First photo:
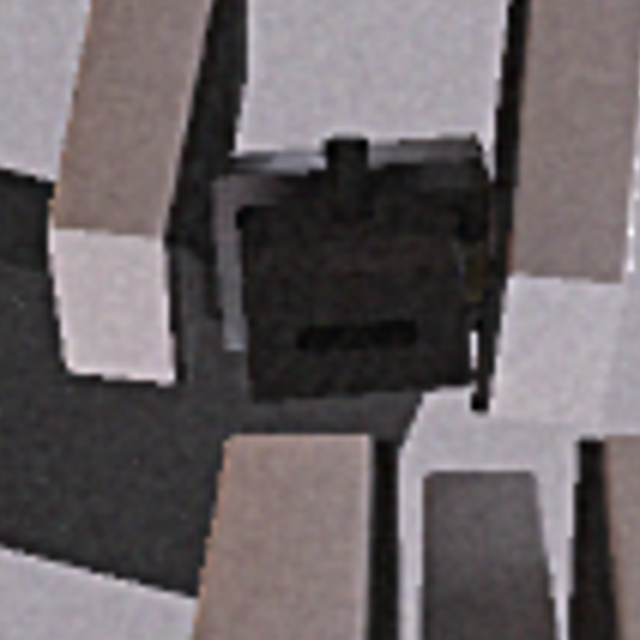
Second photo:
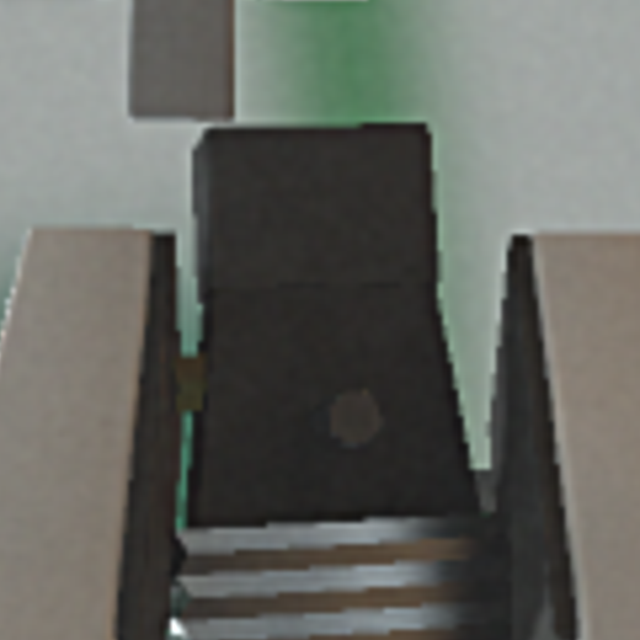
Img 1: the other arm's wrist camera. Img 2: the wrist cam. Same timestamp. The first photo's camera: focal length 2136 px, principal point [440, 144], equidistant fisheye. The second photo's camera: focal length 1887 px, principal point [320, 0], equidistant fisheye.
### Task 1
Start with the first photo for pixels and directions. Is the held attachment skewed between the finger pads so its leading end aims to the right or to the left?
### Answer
right

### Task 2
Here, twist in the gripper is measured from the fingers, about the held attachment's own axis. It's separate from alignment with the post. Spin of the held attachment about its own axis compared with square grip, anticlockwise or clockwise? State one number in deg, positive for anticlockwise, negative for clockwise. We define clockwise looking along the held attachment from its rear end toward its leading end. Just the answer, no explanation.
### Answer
-9.7

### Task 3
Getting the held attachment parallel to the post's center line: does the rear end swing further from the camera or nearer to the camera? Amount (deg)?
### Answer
nearer, 1.2 deg

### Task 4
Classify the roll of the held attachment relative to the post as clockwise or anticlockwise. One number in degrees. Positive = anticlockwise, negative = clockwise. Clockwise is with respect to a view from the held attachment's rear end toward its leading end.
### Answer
-4.1

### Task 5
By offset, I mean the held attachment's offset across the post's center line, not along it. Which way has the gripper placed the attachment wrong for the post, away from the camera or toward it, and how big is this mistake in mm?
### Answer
Toward the camera, 9.5 mm.

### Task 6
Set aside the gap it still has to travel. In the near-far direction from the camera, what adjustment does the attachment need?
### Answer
Move it farther from the camera.

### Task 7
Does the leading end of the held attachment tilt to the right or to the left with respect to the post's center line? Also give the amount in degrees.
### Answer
right, 2.5 deg
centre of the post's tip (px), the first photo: [481, 479]
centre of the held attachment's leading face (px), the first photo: [357, 336]
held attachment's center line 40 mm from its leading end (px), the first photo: [354, 225]
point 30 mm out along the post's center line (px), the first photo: [474, 362]
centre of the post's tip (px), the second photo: [180, 122]
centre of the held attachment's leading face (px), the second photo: [308, 137]
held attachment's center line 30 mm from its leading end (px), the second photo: [331, 553]
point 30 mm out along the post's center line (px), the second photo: [180, 511]
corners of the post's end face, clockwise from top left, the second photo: [128, 119], [232, 120], [231, 124], [128, 123]
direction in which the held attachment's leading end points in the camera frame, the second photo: [-0.05, -0.96, 0.27]
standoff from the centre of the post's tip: 3.3 mm
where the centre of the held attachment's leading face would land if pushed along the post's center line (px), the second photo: [307, 93]
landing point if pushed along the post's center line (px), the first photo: [355, 348]

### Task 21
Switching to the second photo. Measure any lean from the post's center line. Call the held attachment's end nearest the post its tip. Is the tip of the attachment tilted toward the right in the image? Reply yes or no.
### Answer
no

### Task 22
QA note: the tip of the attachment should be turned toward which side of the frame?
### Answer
Right
